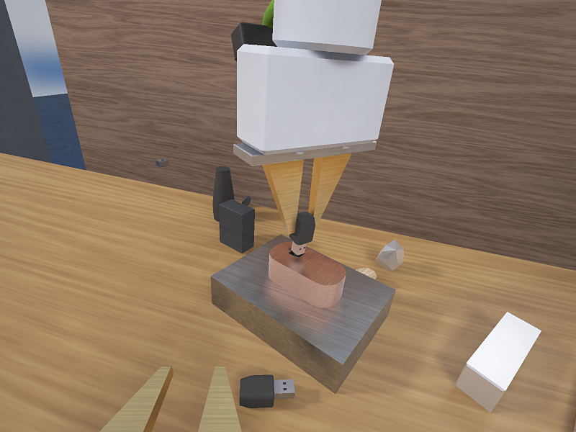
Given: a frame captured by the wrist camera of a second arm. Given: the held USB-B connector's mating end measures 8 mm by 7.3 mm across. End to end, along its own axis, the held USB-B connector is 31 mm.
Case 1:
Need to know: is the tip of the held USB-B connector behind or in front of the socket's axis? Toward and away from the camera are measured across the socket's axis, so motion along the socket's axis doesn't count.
in front
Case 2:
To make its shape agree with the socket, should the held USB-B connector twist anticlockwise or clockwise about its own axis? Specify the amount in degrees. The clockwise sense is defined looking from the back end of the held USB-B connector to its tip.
Unclear from this view: probably between 10° clockwise and 28° anticlockwise. A closer look or another angle would help.
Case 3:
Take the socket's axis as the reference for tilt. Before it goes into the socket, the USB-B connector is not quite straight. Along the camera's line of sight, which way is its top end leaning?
Toward the camera
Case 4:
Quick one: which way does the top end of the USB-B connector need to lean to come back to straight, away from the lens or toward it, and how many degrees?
Away from the lens, 6°
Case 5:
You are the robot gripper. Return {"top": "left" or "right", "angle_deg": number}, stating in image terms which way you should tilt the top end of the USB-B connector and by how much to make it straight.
{"top": "left", "angle_deg": 3}
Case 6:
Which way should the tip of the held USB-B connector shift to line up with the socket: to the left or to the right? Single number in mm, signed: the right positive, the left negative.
-1
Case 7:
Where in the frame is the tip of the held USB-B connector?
(298, 251)
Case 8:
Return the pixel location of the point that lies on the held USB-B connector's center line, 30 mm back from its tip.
(304, 217)
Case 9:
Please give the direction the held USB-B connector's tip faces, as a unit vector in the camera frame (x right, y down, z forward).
[-0.12, 0.81, 0.57]
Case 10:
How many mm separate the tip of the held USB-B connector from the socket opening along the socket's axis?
4 mm
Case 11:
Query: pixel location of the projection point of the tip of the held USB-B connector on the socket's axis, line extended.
(297, 248)
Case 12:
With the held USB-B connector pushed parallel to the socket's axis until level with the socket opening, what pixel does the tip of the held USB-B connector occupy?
(297, 256)
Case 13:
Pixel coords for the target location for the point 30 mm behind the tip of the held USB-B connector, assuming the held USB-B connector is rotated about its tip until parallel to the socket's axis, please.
(302, 215)
